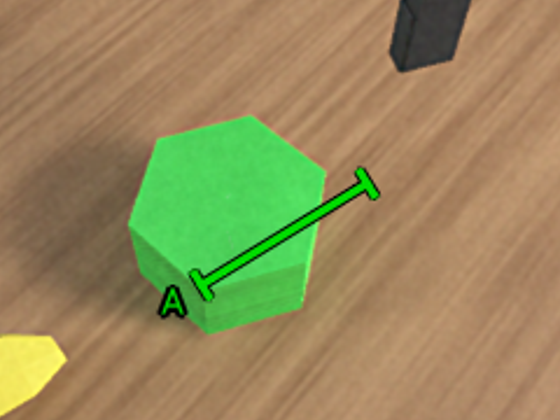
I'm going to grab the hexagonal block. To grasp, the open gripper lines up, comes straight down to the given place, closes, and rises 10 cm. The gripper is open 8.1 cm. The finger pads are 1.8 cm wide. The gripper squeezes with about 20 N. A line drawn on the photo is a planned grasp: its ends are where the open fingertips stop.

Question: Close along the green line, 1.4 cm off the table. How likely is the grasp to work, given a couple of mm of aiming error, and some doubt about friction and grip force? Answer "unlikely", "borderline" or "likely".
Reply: unlikely
